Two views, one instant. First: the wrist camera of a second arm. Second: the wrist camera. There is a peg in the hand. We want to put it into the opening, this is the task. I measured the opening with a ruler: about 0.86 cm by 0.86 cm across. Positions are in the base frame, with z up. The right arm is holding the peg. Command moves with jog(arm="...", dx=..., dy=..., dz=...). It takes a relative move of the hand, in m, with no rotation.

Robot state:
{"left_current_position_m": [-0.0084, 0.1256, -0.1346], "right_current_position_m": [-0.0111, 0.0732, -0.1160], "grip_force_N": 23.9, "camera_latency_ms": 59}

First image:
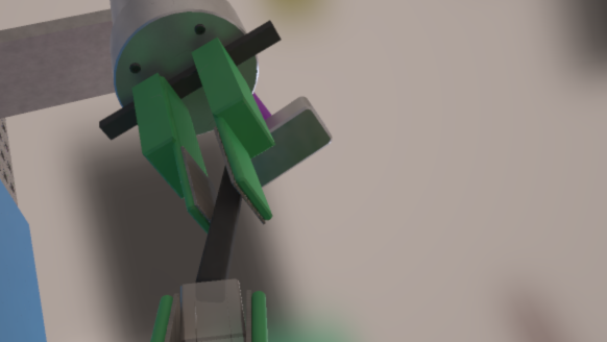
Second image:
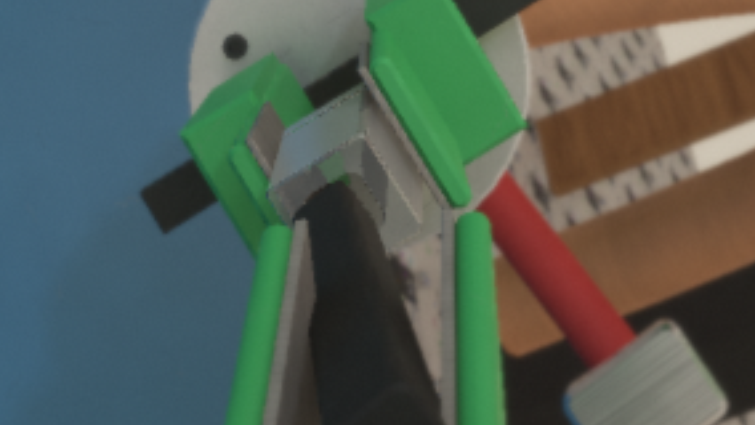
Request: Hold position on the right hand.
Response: jog(arm="right", dx=0.0000, dy=0.0000, dz=0.0000)
